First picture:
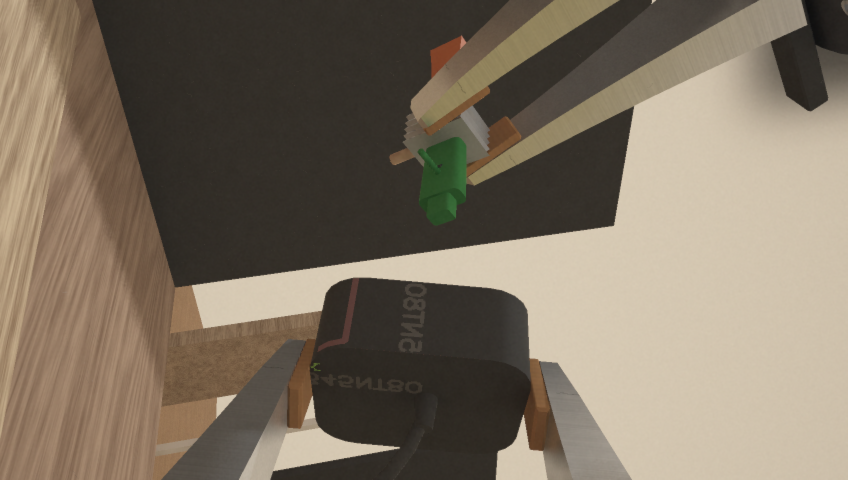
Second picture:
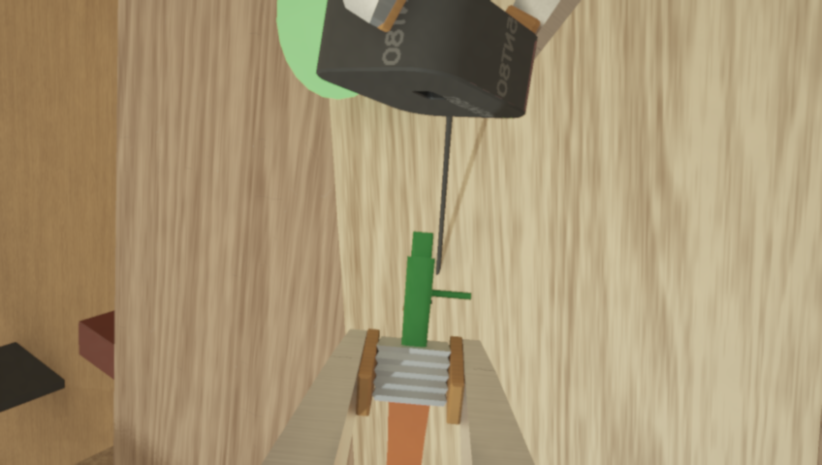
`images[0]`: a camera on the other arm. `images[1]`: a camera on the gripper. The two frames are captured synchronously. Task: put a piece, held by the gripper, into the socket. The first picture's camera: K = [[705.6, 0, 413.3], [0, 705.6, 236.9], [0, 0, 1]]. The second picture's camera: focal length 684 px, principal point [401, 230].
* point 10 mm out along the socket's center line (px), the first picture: [434, 288]
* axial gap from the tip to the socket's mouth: 27.0 mm
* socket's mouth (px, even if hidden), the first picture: [431, 327]
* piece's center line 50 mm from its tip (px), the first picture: [451, 73]
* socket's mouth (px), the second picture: [429, 95]
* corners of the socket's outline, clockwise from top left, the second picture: [410, 91], [430, 91], [447, 99], [428, 99]
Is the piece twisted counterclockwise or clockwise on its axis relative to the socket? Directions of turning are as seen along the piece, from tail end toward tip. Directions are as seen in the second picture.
clockwise
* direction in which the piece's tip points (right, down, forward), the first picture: [-0.08, 0.78, -0.63]
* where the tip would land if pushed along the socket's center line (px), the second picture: [445, 95]
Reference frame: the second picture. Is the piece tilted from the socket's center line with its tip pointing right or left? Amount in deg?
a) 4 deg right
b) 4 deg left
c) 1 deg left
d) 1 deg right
b
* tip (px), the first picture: [441, 217]
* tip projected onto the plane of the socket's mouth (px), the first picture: [433, 315]
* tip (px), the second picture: [423, 232]
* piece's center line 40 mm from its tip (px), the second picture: [406, 440]
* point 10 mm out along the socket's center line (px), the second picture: [421, 145]
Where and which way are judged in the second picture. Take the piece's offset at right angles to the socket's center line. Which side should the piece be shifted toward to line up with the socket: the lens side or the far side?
the far side
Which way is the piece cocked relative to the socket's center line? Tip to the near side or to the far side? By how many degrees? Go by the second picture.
far side, 3 deg
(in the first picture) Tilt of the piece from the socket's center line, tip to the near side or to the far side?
far side
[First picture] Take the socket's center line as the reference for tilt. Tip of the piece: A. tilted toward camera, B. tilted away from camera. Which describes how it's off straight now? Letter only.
B
